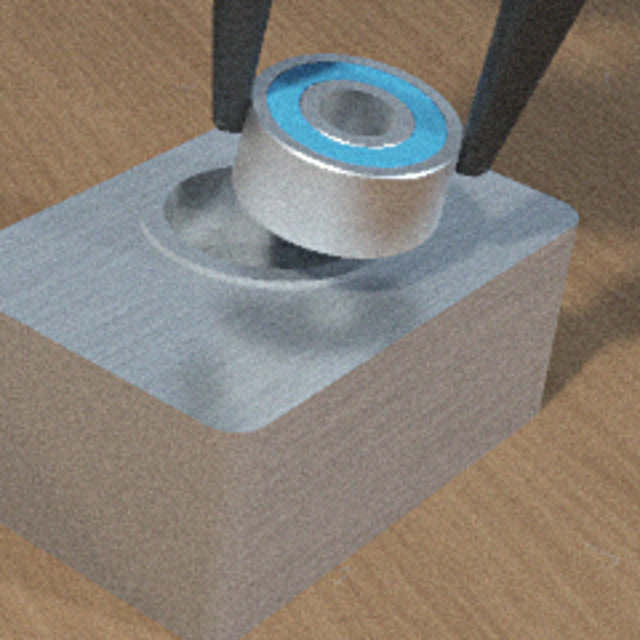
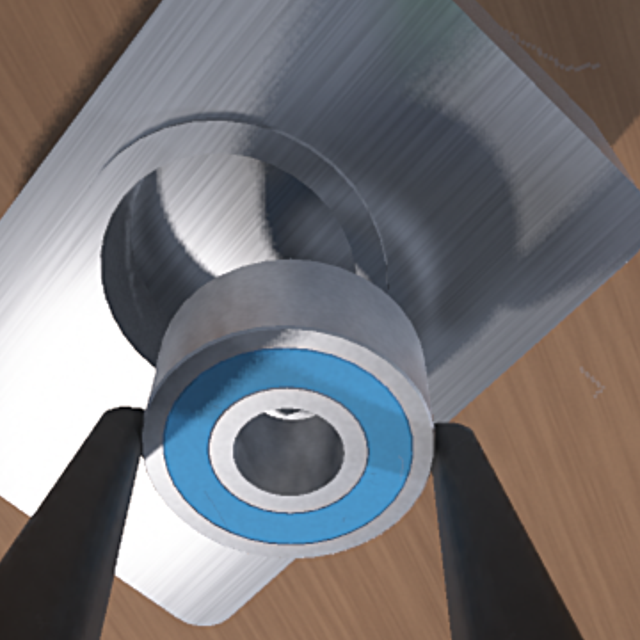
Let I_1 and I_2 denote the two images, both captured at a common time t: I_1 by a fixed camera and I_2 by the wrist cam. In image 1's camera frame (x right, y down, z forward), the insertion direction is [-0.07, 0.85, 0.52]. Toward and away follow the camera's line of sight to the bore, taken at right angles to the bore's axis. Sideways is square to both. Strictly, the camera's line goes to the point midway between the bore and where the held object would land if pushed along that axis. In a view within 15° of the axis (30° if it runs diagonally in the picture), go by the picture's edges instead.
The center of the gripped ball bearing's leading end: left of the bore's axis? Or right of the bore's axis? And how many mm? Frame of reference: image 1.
right, 10.7 mm
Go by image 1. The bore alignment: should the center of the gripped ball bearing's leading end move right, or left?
left
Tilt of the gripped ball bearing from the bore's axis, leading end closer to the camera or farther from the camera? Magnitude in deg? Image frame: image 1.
farther, 6.4°
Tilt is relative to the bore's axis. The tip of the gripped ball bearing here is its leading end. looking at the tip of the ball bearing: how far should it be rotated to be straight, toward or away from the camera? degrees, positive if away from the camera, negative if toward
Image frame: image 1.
-6.4°
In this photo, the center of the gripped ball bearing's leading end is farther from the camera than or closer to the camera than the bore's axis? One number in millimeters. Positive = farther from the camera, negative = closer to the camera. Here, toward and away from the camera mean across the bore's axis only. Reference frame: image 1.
-7.5
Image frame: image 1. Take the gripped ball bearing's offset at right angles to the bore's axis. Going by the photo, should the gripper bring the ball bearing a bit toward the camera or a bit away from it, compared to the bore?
A bit away from the camera, 7.5 mm.
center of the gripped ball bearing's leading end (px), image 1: [336, 192]
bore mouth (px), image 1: [266, 215]
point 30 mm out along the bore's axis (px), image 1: [285, 51]
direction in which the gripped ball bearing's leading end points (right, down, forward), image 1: [-0.16, 0.77, 0.62]
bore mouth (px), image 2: [227, 283]
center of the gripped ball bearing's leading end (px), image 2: [292, 378]
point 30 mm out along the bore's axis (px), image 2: [177, 385]
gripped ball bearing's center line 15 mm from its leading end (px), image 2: [288, 450]
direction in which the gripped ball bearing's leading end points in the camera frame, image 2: [-0.02, -0.58, 0.81]
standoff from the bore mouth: 9.9 mm
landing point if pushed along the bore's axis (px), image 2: [301, 346]
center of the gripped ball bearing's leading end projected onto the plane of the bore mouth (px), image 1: [328, 245]
